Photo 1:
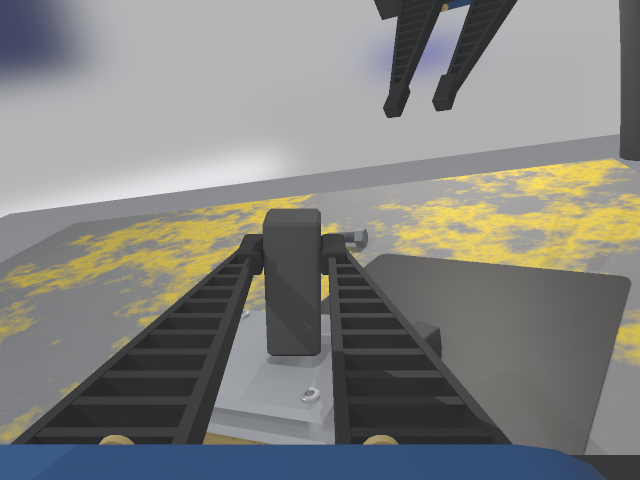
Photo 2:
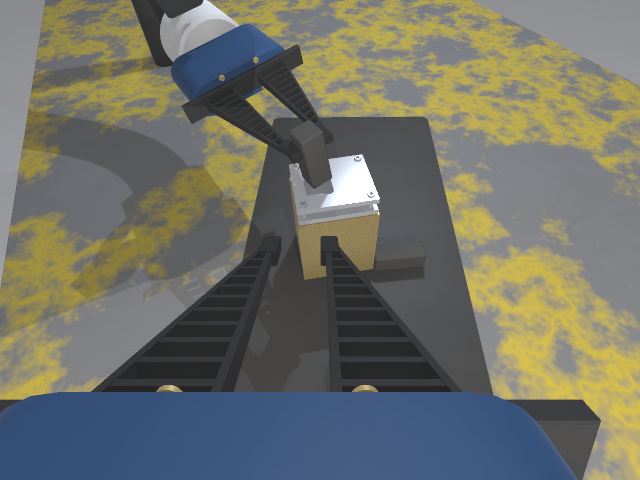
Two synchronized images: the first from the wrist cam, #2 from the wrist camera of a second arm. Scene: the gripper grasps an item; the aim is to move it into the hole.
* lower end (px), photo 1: [295, 343]
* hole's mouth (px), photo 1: [302, 348]
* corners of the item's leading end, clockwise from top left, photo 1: [274, 332], [317, 332], [317, 355], [270, 355]
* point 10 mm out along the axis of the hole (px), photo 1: [297, 325]
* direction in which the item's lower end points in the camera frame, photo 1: [0.00, 0.94, 0.33]
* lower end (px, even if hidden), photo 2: [317, 177]
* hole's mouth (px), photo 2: [318, 185]
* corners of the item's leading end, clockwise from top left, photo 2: [303, 177], [320, 167], [331, 178], [314, 188]
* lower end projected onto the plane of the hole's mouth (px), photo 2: [317, 182]
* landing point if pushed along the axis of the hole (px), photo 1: [297, 354]
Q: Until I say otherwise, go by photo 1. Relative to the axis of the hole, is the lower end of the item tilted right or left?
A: left
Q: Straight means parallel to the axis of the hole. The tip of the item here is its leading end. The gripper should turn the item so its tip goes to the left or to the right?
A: So the tip goes to the right.
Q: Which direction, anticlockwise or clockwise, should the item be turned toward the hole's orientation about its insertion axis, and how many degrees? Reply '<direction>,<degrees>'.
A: clockwise,23
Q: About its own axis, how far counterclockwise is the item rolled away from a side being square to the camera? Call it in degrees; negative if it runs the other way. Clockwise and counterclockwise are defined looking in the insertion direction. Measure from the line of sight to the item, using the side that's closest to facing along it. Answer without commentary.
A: -3
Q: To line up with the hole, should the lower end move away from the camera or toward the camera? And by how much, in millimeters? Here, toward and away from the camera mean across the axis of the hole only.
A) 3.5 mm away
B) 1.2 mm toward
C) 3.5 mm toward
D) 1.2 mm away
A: A
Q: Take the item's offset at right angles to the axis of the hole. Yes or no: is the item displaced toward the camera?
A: Yes
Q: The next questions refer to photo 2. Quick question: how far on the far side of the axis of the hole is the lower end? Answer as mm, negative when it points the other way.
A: 4.2
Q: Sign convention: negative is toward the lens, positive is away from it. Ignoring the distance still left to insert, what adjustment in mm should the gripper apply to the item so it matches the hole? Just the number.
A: -4.2
